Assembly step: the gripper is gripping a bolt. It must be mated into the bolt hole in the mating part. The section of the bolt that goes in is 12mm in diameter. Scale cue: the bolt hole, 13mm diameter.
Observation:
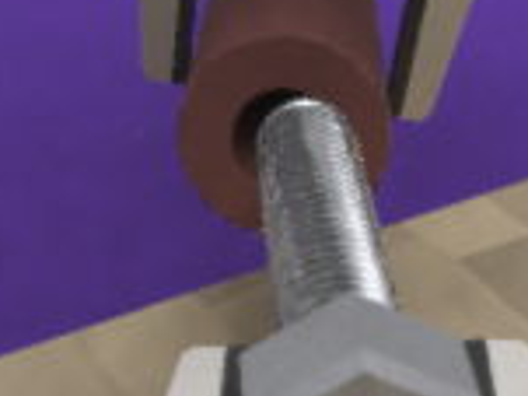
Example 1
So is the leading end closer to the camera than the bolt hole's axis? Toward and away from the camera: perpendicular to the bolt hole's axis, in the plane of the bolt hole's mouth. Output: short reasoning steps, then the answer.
Leading end at (306, 145), bolt hole at (284, 140)
Gap along the axis ≈ 5.6 mm
Pushed straight in, it lands at (306, 128)
Its miss has a component of 13.0 px closer to the camera
Scale that way ≈ 7.91 px/mm
Offset = 13.0 / 7.91 = 1.6 mm
So: Yes
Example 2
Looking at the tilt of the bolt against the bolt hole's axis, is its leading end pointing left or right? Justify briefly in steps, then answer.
Leading end at (306, 145)
50 mm back along its center line: (348, 375)
If it were straight, that would be at (301, 357)
The difference has a component of 48.4 px right
At about 11.37 px/mm, that's 48.4 / 11.37 = 4.3 mm
Its back end leans asin(4.3 / 50) = 5° that way, so its leading end points left
So: Left
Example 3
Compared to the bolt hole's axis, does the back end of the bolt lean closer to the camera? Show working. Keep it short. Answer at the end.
If it were straight, the bolt would be seen about 21° from end-on
It's seen about 24° from end-on
Its back end leans 24 - 21 = 3° farther from the camera, so its leading end points closer to the camera
So: No
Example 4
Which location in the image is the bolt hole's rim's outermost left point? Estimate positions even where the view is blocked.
(231, 137)
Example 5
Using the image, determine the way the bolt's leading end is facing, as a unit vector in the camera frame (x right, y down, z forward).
[-0.11, -0.59, 0.80]
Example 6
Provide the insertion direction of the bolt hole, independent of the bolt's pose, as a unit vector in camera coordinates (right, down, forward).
[-0.03, -0.56, 0.83]
